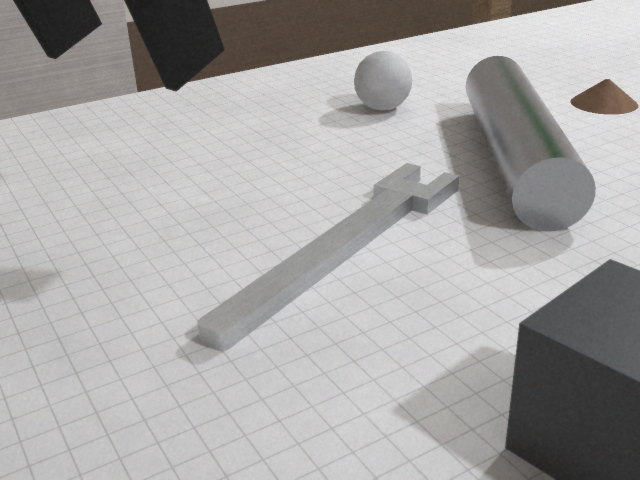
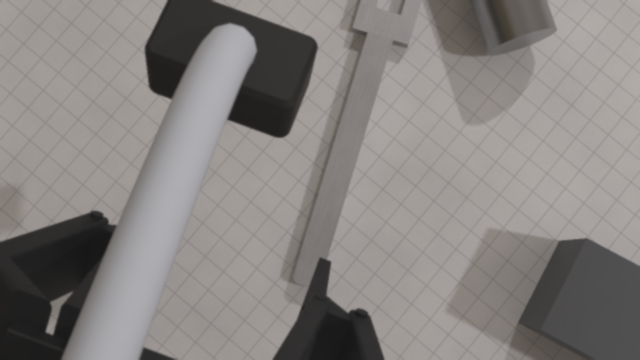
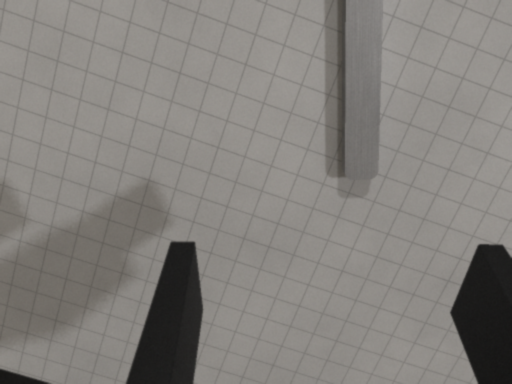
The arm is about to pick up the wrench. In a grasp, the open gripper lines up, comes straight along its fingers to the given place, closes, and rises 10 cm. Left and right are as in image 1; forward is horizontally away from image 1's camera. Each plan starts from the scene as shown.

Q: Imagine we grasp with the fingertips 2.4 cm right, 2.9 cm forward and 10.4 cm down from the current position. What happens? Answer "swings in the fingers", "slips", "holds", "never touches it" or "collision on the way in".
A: collision on the way in

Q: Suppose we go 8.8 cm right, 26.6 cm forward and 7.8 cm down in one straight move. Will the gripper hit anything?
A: Yes

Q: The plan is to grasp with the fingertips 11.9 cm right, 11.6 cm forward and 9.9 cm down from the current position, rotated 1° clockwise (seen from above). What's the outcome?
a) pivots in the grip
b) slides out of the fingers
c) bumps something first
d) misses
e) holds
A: c

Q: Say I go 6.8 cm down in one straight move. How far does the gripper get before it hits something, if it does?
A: All the way

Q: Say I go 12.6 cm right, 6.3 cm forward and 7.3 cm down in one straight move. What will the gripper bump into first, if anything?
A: Nothing

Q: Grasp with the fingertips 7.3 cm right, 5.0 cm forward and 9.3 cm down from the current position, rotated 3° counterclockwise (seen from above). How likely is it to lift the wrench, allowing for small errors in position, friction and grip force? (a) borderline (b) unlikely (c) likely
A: a
